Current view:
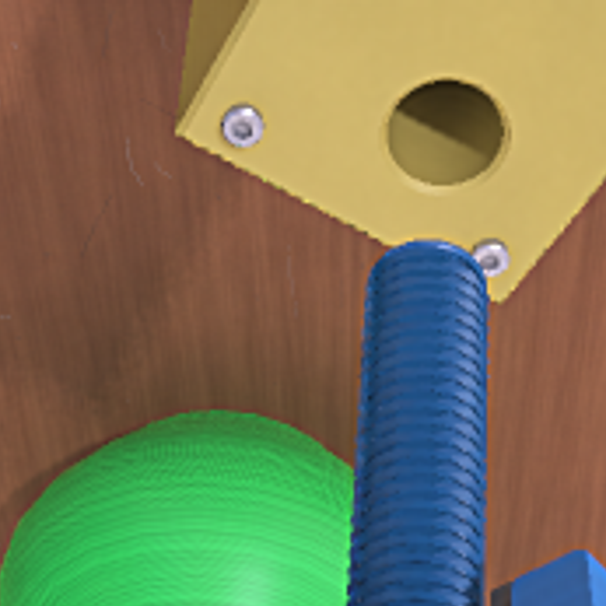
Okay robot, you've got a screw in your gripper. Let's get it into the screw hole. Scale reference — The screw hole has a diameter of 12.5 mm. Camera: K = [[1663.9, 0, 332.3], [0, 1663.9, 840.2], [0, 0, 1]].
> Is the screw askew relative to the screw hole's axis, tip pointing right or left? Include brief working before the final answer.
Tip at (427, 285)
30 mm back along its center line: (418, 525)
If it were straight, that would be at (427, 510)
The difference has a component of 9.9 px left
At about 11.46 px/mm, that's 9.9 / 11.46 = 0.9 mm
Its rear end leans asin(0.9 / 30) = 2° that way, so its tip points right
=> Right

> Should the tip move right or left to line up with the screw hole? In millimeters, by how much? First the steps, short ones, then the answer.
Tip at (427, 285), screw hole at (445, 138)
Gap along the axis ≈ 27.1 mm
Pushed straight in, it lands at (426, 118)
Its miss has a component of 18.2 px left
Scale that way ≈ 9.43 px/mm
Offset = 18.2 / 9.43 = 1.9 mm
=> 1.9 mm right

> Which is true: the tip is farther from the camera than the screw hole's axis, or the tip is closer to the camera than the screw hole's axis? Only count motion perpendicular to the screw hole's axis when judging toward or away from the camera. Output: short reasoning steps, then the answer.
Tip at (427, 285), screw hole at (445, 138)
Gap along the axis ≈ 27.1 mm
Pushed straight in, it lands at (426, 118)
Its miss has a component of 21.2 px closer to the camera
Scale that way ≈ 8.53 px/mm
Offset = 21.2 / 8.53 = 2.5 mm
=> Closer

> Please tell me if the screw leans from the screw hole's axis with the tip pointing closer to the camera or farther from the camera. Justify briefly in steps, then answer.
Tip at (427, 285)
30 mm back along its center line: (418, 525)
If it were straight, that would be at (427, 510)
The difference has a component of 15.6 px farther from the camera
At about 8.14 px/mm, that's 15.6 / 8.14 = 1.9 mm
Its rear end leans asin(1.9 / 30) = 4° that way, so its tip points closer to the camera
=> Closer
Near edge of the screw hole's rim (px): (444, 84)
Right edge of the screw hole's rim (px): (503, 136)
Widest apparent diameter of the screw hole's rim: 118 px
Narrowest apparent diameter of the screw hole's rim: 105 px
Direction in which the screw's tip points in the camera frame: [0.05, -0.87, 0.49]
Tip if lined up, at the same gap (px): (447, 305)
